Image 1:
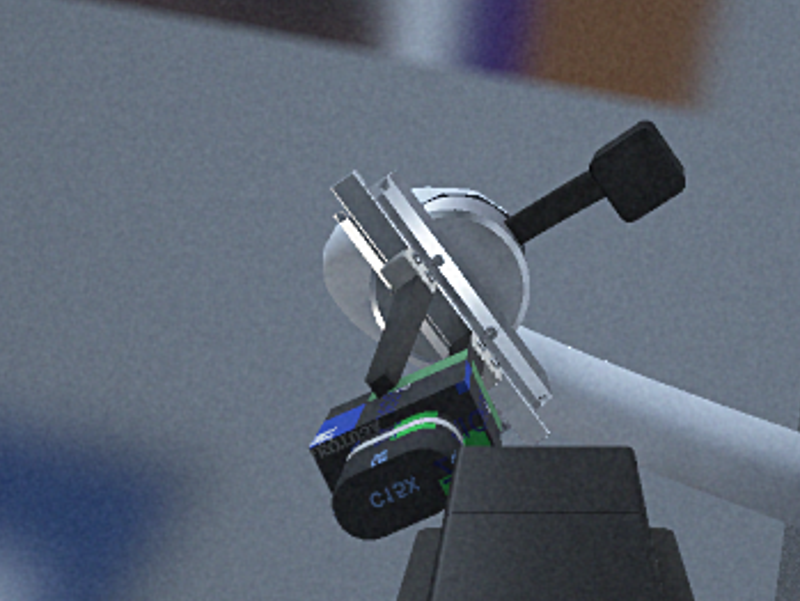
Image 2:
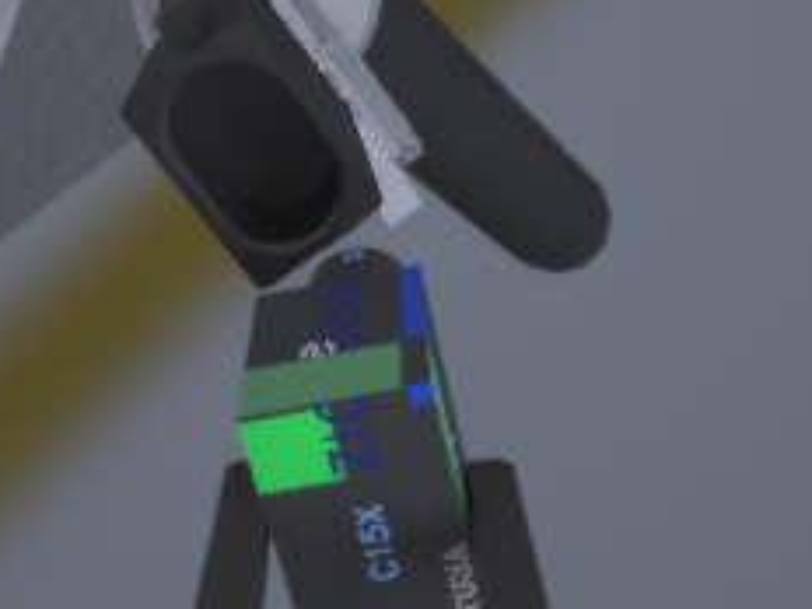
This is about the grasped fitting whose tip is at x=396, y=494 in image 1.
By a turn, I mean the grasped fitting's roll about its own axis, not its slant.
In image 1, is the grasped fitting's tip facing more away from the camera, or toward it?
toward
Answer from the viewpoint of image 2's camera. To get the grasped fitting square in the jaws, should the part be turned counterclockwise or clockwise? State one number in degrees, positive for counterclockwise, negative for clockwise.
-12.0
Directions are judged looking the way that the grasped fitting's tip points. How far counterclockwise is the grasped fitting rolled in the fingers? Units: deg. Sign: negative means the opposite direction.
12.0
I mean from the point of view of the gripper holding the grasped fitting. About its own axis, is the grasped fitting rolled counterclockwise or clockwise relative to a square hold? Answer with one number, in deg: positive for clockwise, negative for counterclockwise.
-12.0
